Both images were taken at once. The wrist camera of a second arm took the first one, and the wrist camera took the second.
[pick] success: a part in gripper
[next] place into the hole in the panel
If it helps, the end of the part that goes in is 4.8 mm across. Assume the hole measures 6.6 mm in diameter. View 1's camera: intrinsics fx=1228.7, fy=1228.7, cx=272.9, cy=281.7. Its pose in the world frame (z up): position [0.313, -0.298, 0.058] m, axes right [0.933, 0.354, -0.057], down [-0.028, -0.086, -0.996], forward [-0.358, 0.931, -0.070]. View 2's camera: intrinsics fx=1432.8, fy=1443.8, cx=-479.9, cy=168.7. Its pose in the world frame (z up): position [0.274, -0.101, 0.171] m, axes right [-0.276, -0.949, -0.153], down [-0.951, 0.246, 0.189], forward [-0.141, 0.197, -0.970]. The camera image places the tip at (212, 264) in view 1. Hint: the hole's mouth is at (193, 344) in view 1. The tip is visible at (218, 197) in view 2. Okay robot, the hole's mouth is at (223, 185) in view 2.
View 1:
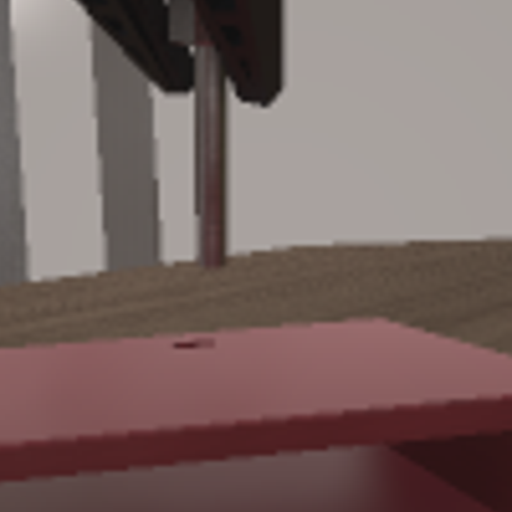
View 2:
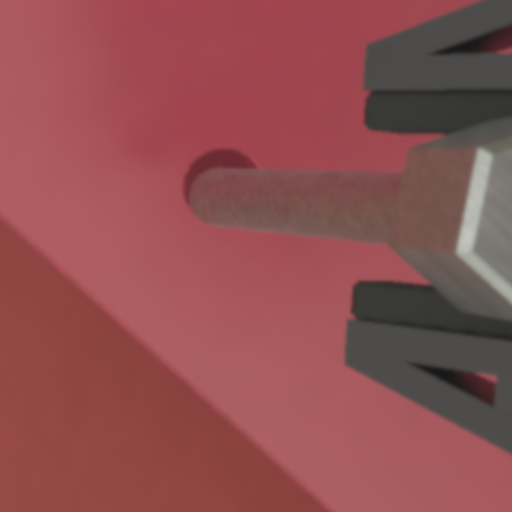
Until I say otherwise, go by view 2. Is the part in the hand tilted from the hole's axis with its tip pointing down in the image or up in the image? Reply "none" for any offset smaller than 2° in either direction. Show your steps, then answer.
Tip at (218, 197)
30 mm back along its center line: (452, 212)
If it were straight, that would be at (373, 298)
The difference has a component of 86.5 px up in the image
At about 16.0 px/mm, that's 86.5 / 16.0 = 5.4 mm
Its tail end leans asin(5.4 / 30) = 10° that way, so its tip points down in the image
Answer: down

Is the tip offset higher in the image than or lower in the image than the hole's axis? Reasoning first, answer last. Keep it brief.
Tip at (218, 197), hole at (223, 185)
Gap along the axis ≈ 11.5 mm
Pushed straight in, it lands at (177, 170)
Its miss has a component of 13.5 px up in the image
Scale that way ≈ 11.05 px/mm
Offset = 13.5 / 11.05 = 1.2 mm
Answer: higher

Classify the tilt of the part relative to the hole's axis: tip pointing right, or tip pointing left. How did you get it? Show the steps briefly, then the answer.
Tip at (218, 197)
30 mm back along its center line: (452, 212)
If it were straight, that would be at (373, 298)
The difference has a component of 74.2 px right
At about 17.58 px/mm, that's 74.2 / 17.58 = 4.2 mm
Its tail end leans asin(4.2 / 30) = 8° that way, so its tip points left
Answer: left
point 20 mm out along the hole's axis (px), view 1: (185, 207)
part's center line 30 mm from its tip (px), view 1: (210, 59)
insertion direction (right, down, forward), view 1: [0.06, 1.00, 0.07]
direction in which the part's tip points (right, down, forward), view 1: [0.00, 0.96, 0.29]
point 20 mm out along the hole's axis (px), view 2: (307, 238)
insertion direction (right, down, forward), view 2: [0.15, -0.19, 0.97]
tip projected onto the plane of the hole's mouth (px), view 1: (217, 341)
